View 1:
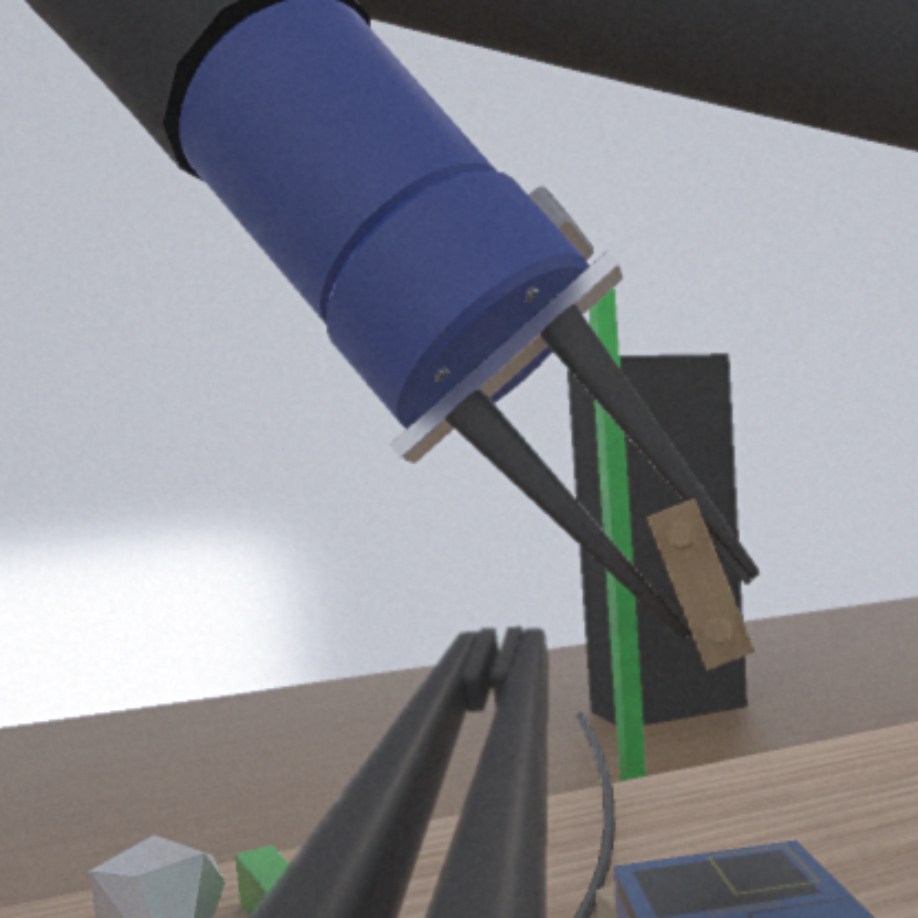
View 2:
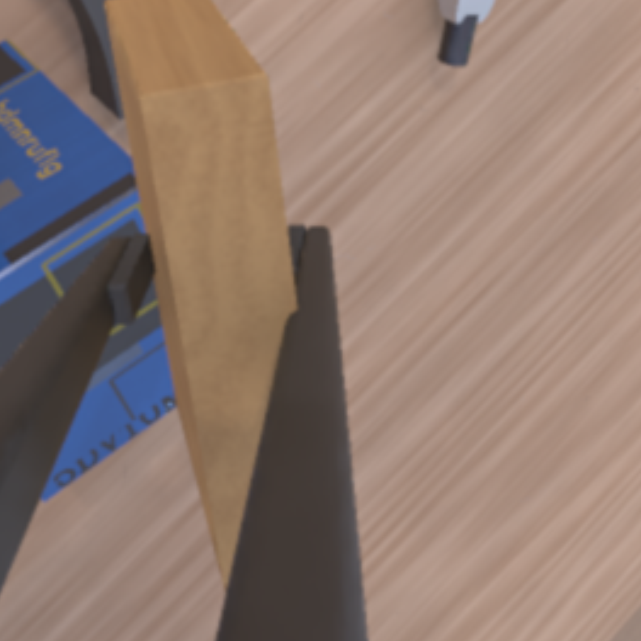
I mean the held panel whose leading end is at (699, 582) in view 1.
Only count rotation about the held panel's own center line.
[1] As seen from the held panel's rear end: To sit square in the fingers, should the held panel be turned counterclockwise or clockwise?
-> Clockwise
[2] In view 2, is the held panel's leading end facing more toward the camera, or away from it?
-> Away
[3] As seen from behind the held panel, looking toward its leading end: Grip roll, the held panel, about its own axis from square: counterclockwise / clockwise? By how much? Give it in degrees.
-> Counterclockwise, 19°
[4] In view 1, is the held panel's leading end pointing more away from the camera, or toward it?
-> Toward
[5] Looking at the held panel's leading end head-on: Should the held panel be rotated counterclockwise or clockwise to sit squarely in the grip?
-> Counterclockwise
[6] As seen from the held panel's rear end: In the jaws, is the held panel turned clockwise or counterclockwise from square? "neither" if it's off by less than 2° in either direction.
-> Counterclockwise
